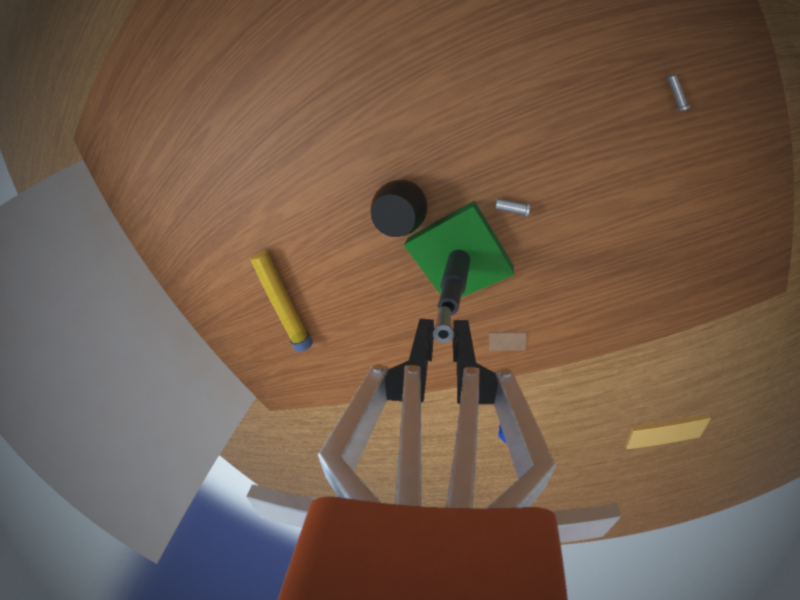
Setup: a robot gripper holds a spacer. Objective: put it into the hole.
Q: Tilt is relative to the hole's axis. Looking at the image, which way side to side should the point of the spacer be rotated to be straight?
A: Right
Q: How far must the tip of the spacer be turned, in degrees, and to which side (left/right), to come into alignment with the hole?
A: 6 degrees, right
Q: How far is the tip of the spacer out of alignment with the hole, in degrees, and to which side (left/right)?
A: 6 degrees, left
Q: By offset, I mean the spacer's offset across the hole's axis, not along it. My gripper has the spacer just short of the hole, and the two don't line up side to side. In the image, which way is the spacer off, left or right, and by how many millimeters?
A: Left, 2 mm
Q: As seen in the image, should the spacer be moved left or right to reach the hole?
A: Right
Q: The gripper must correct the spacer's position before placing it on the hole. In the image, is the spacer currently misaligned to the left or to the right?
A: To the left
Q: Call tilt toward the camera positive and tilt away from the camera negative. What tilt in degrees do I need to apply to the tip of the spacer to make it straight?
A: +10°
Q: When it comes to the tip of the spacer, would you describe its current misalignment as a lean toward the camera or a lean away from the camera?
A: Away
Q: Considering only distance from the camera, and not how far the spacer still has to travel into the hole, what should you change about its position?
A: Move it farther from the camera
